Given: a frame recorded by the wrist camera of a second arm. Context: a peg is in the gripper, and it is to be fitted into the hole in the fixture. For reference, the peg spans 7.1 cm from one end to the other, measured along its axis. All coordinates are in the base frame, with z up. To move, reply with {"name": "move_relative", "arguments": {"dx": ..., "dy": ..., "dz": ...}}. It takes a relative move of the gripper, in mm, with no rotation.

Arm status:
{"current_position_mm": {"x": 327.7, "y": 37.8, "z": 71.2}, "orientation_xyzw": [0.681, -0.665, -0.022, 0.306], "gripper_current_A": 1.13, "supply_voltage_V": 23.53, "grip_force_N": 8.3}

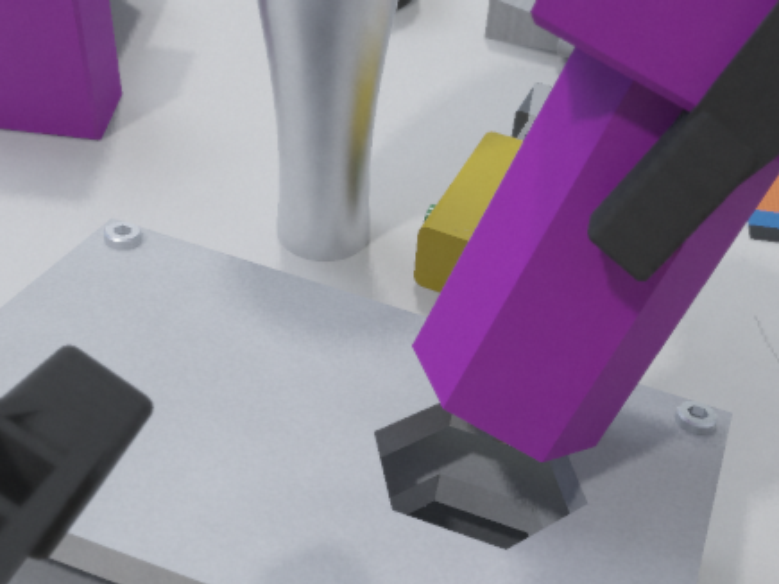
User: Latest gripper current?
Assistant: 1.13 A

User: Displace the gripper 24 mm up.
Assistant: {"name": "move_relative", "arguments": {"dx": 0.0, "dy": 0.0, "dz": 24.0}}
